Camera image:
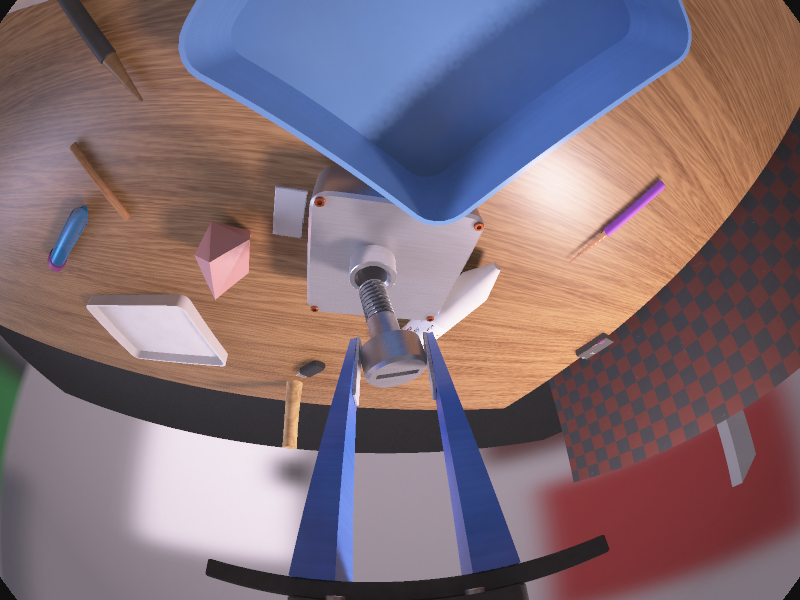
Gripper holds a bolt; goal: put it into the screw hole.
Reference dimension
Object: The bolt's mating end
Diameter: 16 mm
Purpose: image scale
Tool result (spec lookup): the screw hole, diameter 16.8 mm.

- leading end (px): (371, 288)
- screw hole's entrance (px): (372, 278)
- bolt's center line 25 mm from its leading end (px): (382, 323)
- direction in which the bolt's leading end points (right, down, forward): [-0.27, -0.75, 0.60]
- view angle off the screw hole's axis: 48°
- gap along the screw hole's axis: 3.3 mm
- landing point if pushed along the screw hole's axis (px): (371, 283)
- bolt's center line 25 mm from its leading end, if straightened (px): (372, 325)
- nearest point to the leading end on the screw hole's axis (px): (372, 283)
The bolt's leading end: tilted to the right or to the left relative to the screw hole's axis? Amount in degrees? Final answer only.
12° left
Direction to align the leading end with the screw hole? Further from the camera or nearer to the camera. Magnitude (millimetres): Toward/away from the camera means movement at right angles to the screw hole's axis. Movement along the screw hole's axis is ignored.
4.0 mm nearer
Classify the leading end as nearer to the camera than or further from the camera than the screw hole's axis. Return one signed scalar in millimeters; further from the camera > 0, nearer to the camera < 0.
4.0
